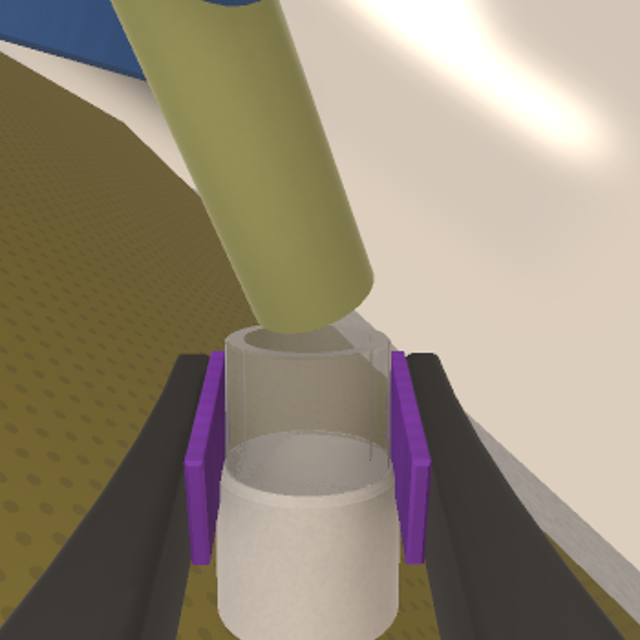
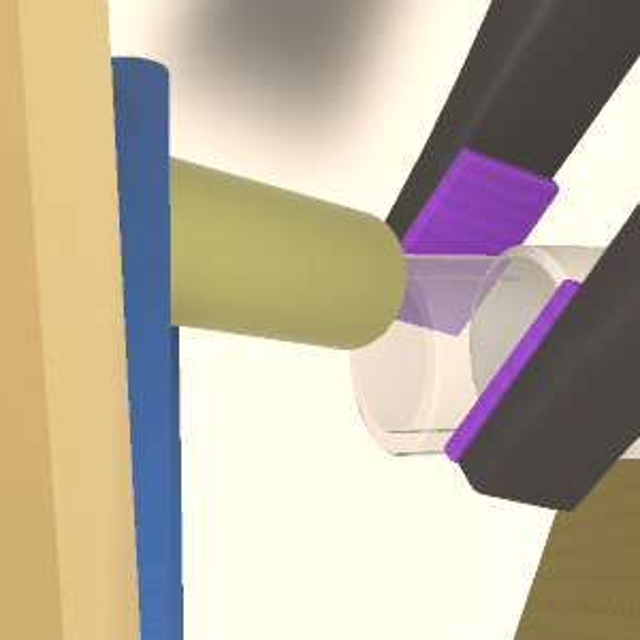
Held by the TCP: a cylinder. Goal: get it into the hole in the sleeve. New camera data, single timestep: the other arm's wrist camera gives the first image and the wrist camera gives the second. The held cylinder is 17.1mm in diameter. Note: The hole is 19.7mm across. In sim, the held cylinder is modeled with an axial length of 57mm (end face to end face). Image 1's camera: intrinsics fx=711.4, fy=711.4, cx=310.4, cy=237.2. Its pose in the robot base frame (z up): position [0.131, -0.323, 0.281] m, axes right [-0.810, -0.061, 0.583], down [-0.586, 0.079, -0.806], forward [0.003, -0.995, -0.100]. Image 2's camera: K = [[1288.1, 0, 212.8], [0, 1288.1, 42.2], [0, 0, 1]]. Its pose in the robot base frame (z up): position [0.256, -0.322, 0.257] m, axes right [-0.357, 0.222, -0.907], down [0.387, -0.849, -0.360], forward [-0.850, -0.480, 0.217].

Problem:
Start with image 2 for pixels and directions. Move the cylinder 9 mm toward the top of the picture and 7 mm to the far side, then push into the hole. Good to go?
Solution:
Not yet. That move goes the wrong way. Tilt the cylinder's back end 6 degrees toward the bottom of the picture and 30 degrees to the far side, pivoting on its leading end. Shift the cylinder 9 mm toward the bottom of the picture and 7 mm to the far side. Then guide it straight in.
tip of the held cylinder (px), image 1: (313, 292)
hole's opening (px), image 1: (307, 337)
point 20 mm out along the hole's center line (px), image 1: (307, 205)
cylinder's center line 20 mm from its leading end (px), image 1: (261, 163)
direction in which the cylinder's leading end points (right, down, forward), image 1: [0.32, 0.83, 0.46]
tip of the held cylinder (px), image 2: (347, 279)
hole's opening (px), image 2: (389, 353)
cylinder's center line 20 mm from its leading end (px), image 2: (244, 256)
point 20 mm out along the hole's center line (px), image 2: (243, 355)
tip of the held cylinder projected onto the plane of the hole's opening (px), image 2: (410, 279)
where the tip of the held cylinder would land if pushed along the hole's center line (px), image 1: (313, 355)
